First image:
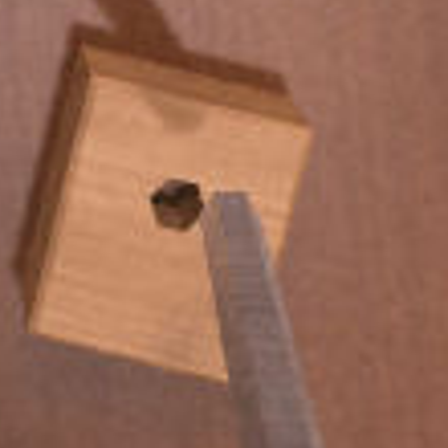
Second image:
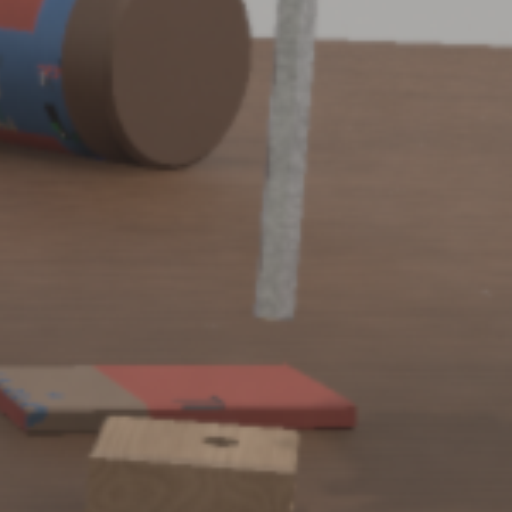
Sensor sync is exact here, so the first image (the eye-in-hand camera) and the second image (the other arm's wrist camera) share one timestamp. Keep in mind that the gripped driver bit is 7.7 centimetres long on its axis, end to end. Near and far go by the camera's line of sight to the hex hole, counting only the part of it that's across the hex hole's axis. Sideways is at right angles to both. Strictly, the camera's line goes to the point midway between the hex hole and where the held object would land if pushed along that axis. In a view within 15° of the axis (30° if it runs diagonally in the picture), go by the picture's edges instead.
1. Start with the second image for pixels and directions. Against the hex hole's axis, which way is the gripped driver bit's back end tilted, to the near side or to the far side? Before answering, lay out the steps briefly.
If it were straight, the gripped driver bit would be seen about 80° from end-on
It's seen about 85° from end-on
Its back end leans 85 - 80 = 5° to the far side, so its tip points to the near side
=> Far side

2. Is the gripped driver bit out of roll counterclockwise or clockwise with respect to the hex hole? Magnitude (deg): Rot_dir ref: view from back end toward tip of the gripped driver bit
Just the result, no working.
13° counterclockwise

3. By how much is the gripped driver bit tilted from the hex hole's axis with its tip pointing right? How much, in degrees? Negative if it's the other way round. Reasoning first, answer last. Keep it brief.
Tip at (273, 319)
30 mm back along its center line: (290, 92)
If it were straight, that would be at (290, 93)
The difference has a component of 0.0 px right
At about 7.67 px/mm, that's 0.0 / 7.67 = 0.0 mm
Its back end leans asin(0.0 / 30) = 0° that way
=> 0

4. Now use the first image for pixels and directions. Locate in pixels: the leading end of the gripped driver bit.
(229, 216)

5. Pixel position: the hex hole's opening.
(177, 205)

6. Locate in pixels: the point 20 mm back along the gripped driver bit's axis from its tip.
(250, 307)

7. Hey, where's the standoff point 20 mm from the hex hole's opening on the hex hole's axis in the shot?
(211, 289)

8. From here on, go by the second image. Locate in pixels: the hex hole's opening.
(220, 441)

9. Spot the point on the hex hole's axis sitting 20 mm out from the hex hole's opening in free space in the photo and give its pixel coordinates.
(231, 296)

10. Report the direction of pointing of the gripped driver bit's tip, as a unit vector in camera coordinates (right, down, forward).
[-0.06, 0.99, 0.13]

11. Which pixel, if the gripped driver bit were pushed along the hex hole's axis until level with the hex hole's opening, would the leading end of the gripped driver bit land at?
(264, 446)

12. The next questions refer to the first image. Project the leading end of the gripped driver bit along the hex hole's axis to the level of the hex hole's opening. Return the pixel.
(198, 149)
